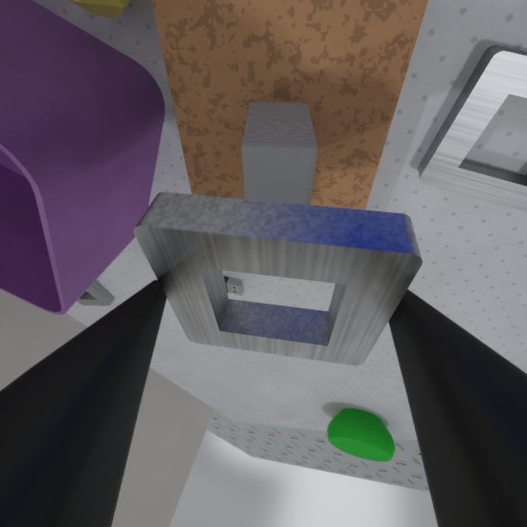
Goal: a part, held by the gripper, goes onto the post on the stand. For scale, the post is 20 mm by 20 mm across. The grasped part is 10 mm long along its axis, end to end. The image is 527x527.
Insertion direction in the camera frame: [0.00, -0.67, 0.75]
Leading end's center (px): (277, 276)
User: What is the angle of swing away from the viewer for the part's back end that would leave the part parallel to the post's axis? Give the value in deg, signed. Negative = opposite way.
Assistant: -3
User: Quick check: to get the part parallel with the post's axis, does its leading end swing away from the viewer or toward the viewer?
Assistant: Away
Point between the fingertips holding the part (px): (274, 283)
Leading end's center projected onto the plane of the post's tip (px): (277, 211)
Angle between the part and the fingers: 9 deg
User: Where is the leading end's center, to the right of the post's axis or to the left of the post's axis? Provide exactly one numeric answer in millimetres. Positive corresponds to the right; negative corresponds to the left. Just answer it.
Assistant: -0.6
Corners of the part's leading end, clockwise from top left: (153, 189), (415, 213), (359, 332), (200, 311)
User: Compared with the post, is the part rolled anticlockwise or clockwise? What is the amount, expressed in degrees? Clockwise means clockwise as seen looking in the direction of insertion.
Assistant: 1 deg anticlockwise
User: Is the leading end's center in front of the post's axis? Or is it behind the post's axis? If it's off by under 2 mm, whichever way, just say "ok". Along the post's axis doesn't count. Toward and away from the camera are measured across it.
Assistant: Behind
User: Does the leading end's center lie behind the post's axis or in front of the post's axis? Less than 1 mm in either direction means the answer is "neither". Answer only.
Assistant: Behind
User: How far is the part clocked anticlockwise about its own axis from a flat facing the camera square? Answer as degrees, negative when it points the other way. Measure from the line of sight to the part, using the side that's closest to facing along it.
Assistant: 5
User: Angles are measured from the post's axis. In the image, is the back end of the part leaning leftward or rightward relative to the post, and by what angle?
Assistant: Leftward, 8°
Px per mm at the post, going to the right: 3.5
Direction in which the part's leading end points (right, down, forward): [0.14, -0.70, 0.70]
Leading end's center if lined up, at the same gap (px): (279, 242)
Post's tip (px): (278, 179)
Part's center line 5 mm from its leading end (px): (274, 293)
